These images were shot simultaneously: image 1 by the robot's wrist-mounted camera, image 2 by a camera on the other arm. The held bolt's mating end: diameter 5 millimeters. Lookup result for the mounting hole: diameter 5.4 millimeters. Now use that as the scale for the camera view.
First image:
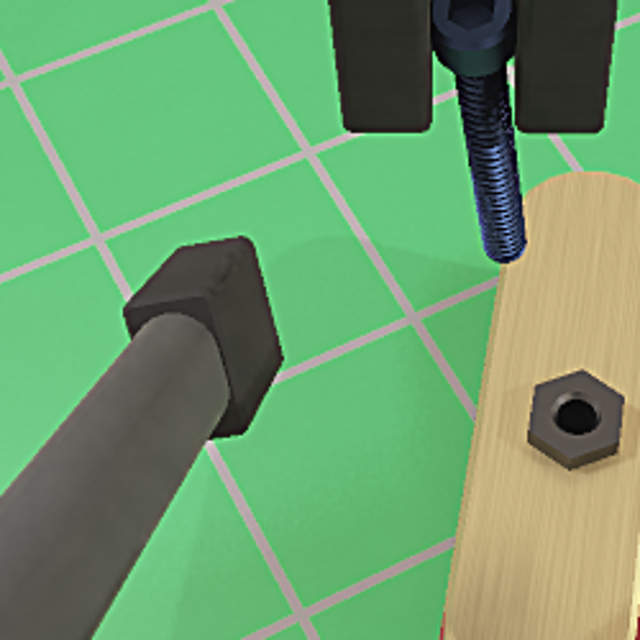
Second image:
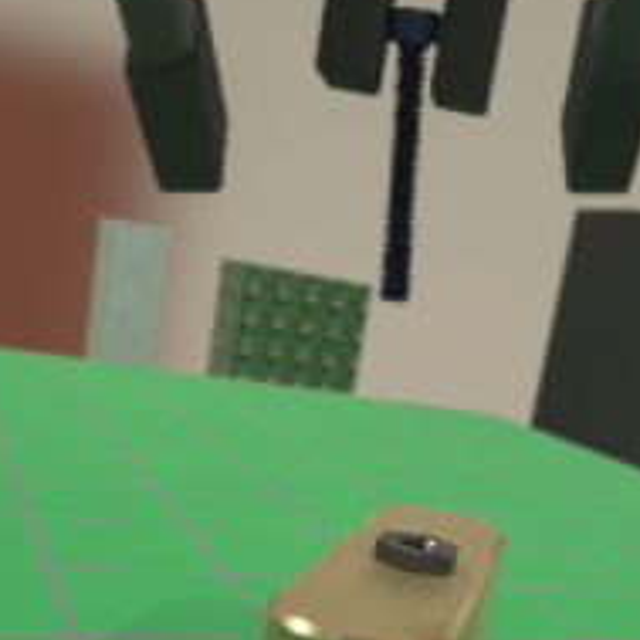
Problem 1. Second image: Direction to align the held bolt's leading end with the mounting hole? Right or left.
Right

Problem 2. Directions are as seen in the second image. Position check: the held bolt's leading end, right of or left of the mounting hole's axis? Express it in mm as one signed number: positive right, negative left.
-10

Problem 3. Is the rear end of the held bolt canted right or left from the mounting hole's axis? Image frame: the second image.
Left

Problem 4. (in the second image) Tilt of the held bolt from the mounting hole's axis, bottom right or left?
Right

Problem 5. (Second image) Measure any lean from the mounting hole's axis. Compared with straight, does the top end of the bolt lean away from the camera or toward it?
toward

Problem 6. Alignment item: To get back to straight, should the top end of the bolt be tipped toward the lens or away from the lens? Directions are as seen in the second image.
The top end should be tipped 7° away from the lens.
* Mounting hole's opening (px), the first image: [576, 413]
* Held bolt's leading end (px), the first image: [505, 245]
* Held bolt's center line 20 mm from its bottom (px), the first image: [489, 137]
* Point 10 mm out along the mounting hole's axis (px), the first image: [581, 371]
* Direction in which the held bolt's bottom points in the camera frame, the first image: [0.08, 0.28, 0.96]
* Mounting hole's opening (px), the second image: [418, 543]
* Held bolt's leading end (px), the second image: [394, 300]
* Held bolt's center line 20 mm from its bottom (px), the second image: [404, 155]
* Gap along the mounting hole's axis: 36 mm
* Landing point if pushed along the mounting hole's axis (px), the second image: [353, 531]
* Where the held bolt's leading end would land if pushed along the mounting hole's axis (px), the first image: [499, 415]
